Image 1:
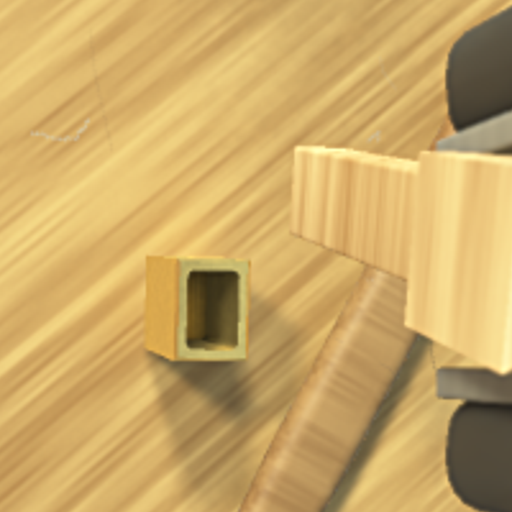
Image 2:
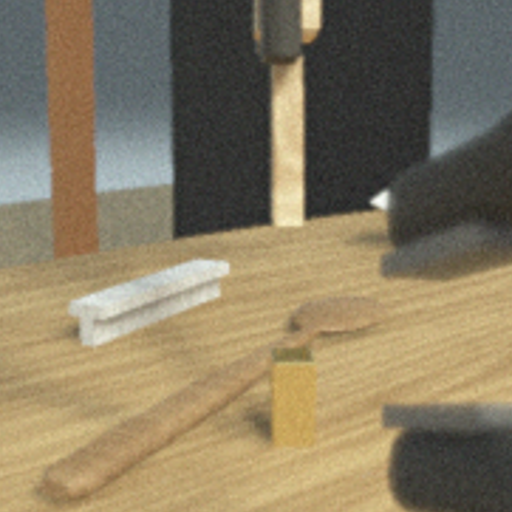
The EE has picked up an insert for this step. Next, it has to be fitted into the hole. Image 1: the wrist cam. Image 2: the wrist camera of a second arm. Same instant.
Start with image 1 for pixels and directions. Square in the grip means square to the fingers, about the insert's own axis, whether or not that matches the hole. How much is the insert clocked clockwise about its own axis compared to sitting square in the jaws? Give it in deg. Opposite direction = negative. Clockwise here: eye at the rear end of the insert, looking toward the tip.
0
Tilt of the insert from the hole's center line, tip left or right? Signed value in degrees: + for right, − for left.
0
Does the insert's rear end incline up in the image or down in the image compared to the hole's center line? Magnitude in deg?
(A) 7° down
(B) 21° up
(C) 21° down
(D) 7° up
A
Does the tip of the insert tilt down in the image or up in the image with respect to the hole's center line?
Up
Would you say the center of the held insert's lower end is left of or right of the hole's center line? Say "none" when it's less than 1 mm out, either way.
Right
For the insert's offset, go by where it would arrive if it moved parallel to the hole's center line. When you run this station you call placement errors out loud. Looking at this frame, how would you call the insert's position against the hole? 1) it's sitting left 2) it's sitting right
2
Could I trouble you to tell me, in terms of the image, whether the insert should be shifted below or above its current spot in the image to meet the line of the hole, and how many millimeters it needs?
Below, 13 mm
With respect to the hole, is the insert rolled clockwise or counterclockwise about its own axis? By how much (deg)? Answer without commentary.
0°
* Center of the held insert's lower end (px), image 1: [318, 191]
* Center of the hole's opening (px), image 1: [213, 310]
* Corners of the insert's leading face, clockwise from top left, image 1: [294, 146], [347, 148], [340, 235], [289, 234]
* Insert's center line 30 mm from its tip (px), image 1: [451, 229]
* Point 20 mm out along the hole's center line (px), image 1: [261, 321]
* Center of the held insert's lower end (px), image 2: [286, 225]
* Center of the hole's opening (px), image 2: [293, 354]
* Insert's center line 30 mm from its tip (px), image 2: [286, 67]
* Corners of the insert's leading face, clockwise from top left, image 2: [272, 224], [298, 224], [302, 226], [274, 226]
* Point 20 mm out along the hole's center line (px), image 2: [294, 260]
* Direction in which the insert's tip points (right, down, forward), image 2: [0.01, 0.98, 0.22]
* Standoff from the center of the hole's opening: 29 mm
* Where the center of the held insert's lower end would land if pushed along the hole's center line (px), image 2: [285, 373]
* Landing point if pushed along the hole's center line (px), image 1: [236, 200]
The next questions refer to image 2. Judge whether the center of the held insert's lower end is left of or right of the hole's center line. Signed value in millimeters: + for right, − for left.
-1
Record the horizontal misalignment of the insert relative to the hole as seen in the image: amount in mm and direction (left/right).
1 mm left
